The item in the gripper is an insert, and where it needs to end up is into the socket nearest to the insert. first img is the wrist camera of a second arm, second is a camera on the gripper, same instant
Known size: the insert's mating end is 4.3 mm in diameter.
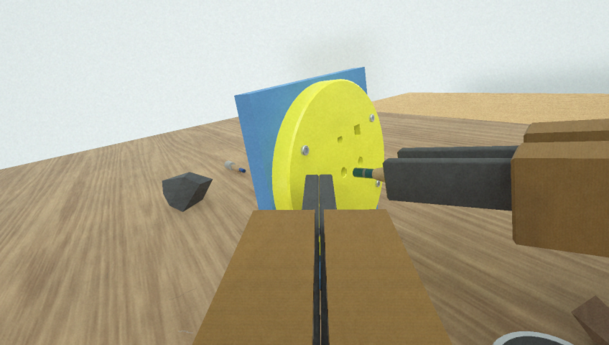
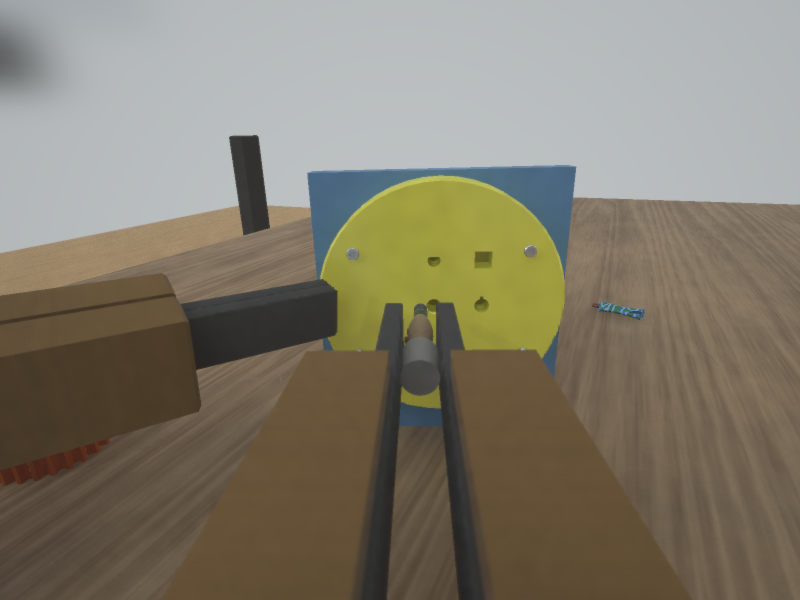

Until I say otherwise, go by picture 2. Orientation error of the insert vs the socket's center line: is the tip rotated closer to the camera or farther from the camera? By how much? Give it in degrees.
1° farther
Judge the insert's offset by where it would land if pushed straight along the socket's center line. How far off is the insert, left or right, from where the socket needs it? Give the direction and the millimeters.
4.5 mm left
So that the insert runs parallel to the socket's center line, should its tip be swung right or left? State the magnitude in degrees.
0°
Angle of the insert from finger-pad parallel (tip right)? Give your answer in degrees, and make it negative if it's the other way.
1
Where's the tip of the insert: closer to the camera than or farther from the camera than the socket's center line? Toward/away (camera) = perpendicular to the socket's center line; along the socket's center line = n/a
closer
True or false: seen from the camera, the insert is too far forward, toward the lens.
True
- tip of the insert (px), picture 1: [355, 172]
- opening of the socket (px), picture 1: [344, 172]
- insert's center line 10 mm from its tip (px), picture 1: [375, 173]
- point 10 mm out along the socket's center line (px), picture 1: [362, 173]
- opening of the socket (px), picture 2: [434, 306]
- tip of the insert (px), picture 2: [420, 309]
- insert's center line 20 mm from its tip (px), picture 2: [420, 334]
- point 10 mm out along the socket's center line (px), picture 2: [435, 317]
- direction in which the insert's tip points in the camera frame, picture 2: [0.05, -0.33, 0.94]
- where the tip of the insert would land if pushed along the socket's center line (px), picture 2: [420, 299]
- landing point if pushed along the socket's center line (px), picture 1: [338, 170]
